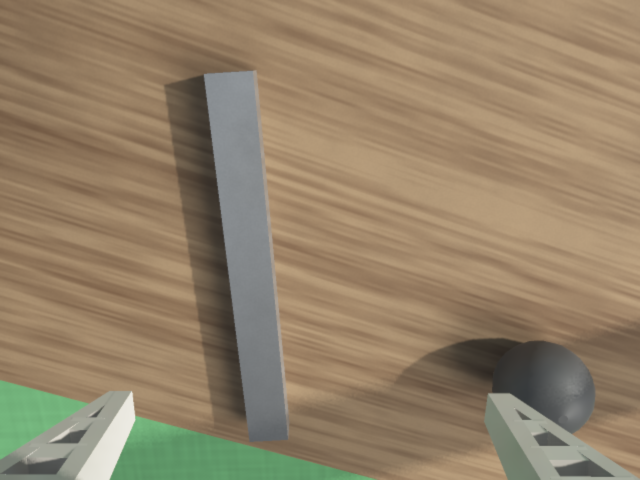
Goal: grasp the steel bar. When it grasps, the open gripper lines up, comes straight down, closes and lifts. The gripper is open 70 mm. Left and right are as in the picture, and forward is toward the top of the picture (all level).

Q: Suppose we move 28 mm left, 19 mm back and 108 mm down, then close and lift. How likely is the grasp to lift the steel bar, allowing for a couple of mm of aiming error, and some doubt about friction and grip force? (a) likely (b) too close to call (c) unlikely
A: c
